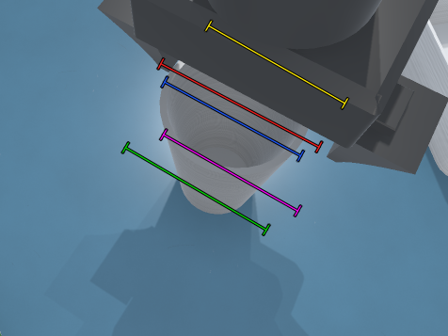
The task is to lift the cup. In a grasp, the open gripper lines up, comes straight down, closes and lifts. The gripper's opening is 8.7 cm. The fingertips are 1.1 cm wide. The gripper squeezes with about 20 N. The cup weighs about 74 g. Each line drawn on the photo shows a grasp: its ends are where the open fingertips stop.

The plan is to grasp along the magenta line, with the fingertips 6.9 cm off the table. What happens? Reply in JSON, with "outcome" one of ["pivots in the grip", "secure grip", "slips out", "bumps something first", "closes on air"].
{"outcome": "bumps something first"}
